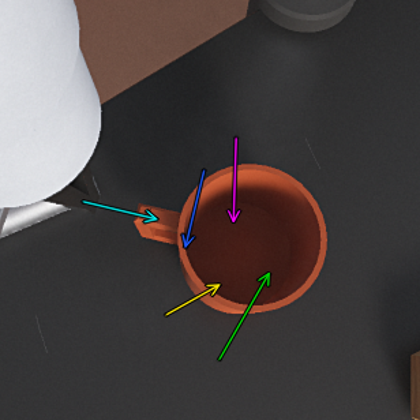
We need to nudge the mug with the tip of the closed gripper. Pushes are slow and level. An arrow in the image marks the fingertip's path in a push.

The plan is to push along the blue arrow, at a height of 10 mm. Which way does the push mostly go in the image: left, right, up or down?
down

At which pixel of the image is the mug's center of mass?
(234, 246)

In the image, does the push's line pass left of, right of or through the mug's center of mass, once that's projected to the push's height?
Left of it

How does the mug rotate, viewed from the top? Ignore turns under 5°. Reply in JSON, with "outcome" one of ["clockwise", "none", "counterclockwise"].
{"outcome": "counterclockwise"}
